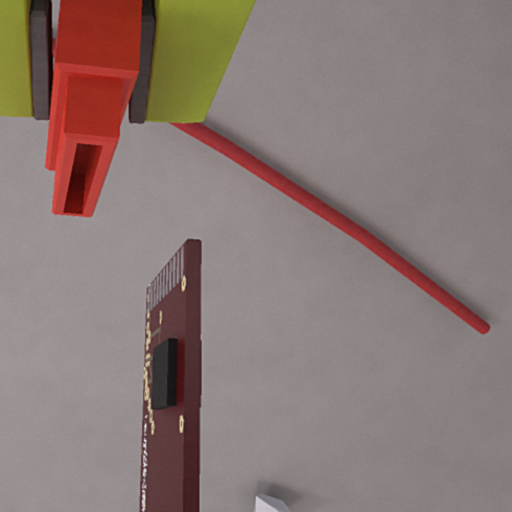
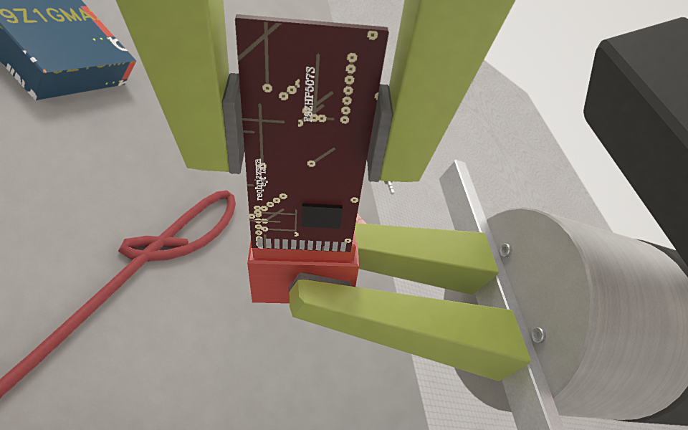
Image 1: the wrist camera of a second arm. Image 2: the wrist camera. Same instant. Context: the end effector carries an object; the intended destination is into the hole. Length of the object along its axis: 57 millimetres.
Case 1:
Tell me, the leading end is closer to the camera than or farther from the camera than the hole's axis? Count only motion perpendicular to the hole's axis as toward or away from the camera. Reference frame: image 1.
farther
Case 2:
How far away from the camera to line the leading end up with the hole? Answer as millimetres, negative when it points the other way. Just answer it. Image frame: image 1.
-2.0
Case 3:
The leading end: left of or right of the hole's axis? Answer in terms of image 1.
right
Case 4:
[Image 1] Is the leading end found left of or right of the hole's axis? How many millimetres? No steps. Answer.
11.5 mm right
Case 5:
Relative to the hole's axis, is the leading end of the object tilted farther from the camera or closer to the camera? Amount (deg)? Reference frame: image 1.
1° farther
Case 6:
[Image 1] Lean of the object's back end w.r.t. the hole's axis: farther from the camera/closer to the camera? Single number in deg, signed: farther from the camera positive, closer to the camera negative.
-1
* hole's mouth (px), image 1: (80, 183)
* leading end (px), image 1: (170, 265)
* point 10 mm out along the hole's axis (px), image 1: (74, 262)
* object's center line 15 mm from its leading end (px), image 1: (167, 393)
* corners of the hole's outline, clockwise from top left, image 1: (77, 143), (103, 145), (82, 214), (62, 212)
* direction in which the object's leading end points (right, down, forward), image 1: [0.05, -0.94, 0.34]
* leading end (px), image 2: (301, 247)
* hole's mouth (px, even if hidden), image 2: (304, 235)
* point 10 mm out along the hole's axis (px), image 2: (305, 211)
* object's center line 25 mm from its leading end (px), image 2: (305, 173)
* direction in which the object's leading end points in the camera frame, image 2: [-0.10, 0.67, 0.74]
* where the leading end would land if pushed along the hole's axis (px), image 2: (301, 270)
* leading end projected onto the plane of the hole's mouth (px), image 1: (172, 193)
